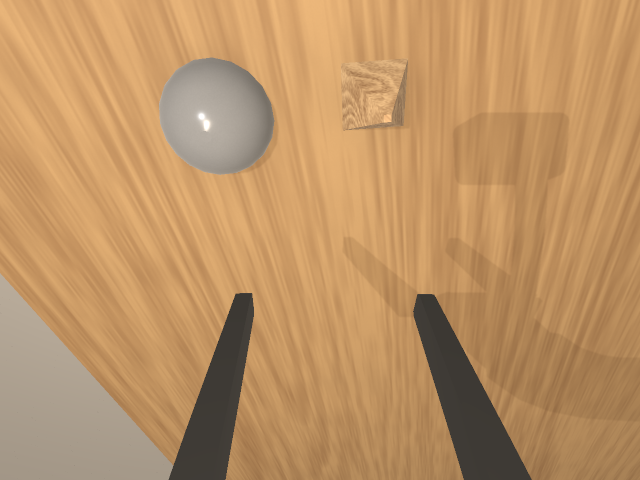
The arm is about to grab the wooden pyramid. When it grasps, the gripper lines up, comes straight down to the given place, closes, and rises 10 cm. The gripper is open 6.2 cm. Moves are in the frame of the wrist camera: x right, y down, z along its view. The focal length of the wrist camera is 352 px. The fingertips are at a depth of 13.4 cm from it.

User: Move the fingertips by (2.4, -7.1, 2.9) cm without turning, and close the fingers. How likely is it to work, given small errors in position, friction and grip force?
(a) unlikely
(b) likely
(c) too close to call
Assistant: a

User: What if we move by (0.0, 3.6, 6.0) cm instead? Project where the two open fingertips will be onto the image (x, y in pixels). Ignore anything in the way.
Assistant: (273, 348) and (385, 347)

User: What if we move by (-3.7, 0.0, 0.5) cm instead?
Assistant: (161, 300) and (319, 300)
